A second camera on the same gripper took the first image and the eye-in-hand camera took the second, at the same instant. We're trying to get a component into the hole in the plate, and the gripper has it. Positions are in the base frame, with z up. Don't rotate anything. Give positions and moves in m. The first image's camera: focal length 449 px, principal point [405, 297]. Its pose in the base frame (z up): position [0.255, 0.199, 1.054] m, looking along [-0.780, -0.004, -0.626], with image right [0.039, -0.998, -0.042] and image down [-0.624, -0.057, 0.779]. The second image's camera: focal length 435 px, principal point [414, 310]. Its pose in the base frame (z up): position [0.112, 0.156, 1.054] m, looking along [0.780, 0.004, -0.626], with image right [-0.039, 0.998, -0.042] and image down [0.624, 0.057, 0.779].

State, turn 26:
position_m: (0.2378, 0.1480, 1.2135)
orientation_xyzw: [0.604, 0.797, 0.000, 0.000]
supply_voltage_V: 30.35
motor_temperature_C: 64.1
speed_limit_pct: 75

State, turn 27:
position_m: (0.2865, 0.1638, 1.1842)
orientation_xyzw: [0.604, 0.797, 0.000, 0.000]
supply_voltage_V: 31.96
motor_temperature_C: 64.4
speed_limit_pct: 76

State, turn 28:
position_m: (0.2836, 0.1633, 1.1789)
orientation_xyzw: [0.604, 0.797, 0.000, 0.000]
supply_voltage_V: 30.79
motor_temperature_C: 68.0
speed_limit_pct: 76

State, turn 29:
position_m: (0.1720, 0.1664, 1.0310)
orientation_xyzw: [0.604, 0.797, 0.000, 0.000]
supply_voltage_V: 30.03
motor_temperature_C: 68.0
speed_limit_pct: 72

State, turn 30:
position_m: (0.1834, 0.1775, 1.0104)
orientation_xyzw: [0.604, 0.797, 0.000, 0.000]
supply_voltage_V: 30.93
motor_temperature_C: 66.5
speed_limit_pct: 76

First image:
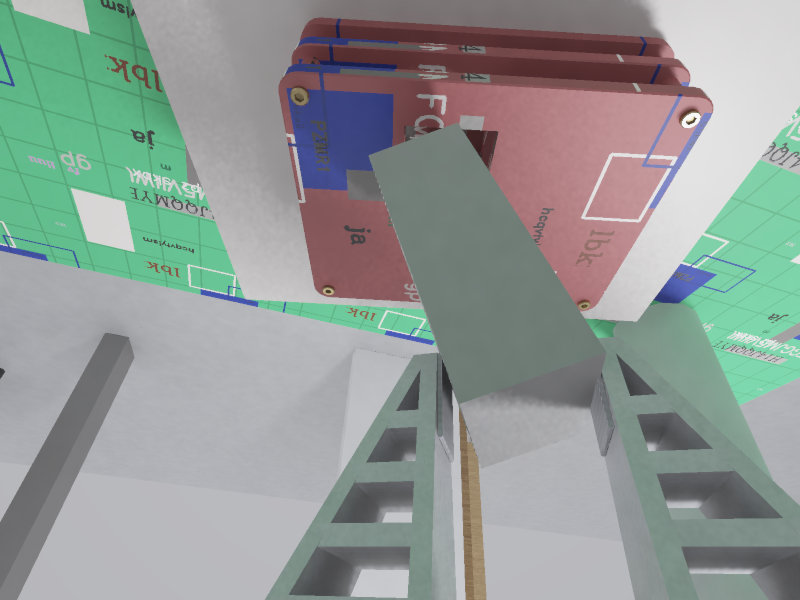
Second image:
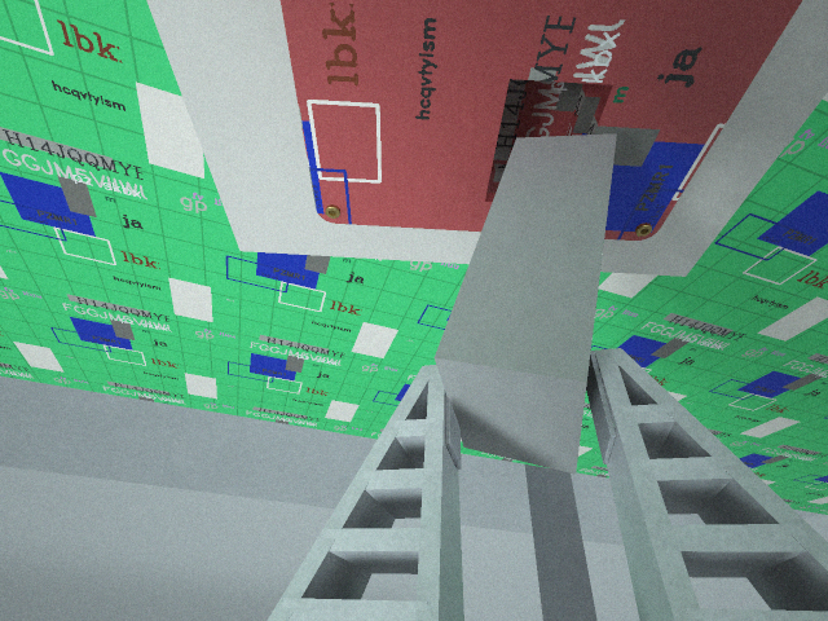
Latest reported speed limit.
76%

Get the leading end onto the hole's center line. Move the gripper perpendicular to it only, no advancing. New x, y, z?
(0.1777, 0.1720, 1.0104)
